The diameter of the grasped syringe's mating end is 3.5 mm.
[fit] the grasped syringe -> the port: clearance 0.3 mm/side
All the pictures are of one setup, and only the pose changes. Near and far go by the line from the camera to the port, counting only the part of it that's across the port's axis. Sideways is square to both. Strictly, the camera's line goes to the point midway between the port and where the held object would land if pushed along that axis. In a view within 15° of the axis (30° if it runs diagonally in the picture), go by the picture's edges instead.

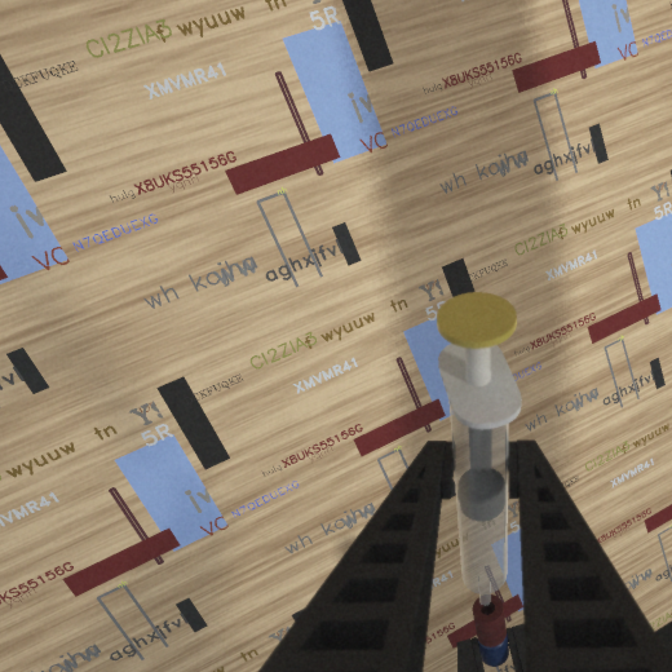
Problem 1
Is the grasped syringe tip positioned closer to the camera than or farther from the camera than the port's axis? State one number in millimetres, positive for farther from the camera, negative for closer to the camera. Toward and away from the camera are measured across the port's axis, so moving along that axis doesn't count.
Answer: -3.1
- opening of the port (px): (487, 608)

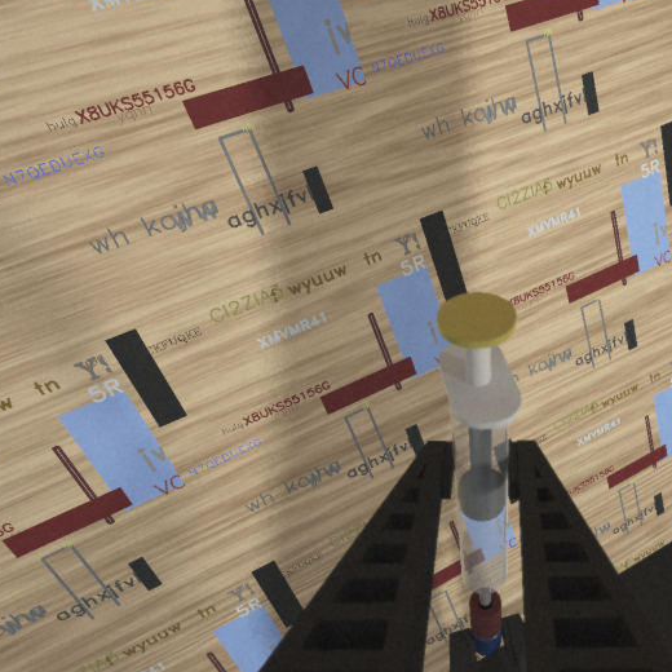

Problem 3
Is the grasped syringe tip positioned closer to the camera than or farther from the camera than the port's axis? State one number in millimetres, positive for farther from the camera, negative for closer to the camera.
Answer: 0.0
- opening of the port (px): (485, 602)

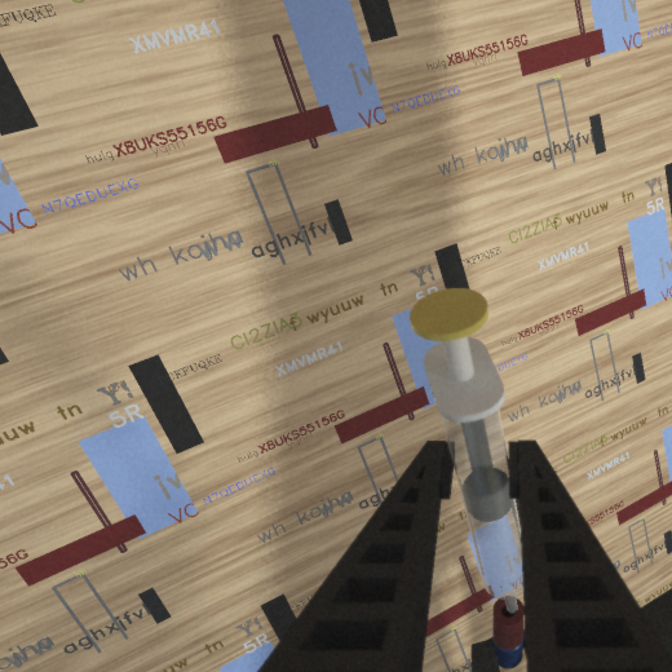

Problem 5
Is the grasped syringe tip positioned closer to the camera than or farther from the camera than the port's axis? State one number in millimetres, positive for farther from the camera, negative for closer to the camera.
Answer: -1.9
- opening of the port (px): (508, 610)

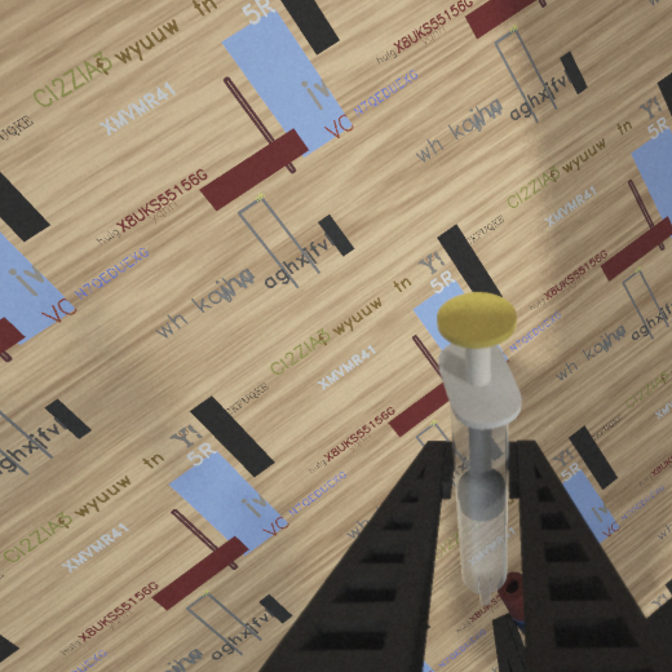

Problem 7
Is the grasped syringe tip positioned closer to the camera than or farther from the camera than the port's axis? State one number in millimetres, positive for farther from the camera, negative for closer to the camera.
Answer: -3.3
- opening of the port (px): (512, 586)

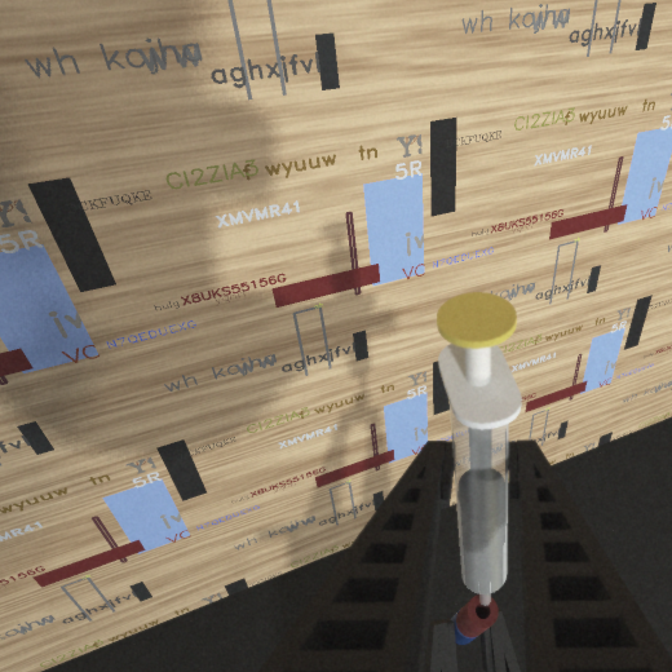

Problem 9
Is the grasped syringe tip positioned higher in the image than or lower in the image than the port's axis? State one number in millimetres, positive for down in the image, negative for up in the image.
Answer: -2.2
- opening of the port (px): (483, 610)

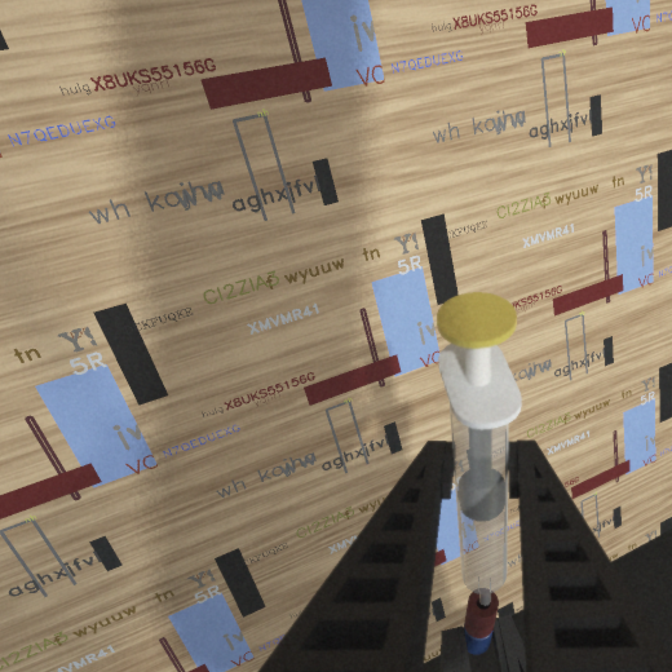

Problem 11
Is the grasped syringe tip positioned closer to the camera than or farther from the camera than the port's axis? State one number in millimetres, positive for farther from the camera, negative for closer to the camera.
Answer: -2.9
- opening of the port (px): (483, 602)

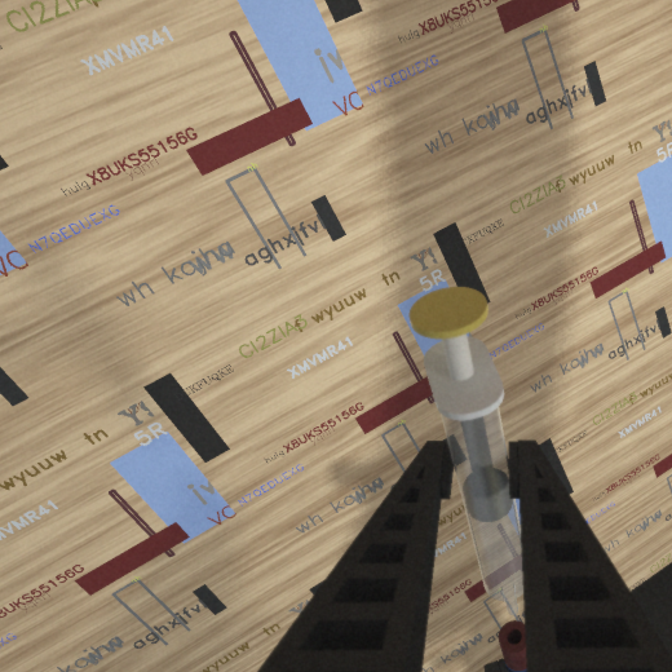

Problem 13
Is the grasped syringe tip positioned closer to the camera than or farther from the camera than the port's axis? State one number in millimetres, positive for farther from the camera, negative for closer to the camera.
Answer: +2.8
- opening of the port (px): (514, 636)

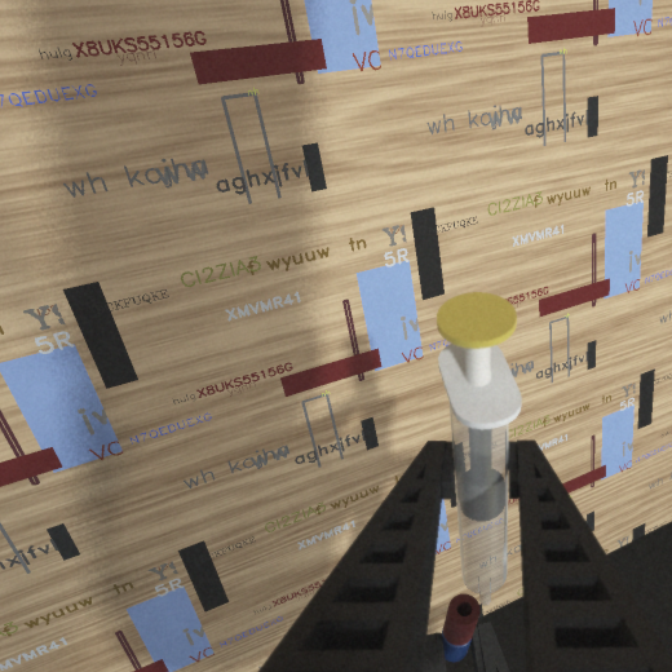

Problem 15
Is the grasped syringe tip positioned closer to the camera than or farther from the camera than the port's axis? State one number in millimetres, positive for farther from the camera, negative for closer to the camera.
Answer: +2.5
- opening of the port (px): (464, 609)
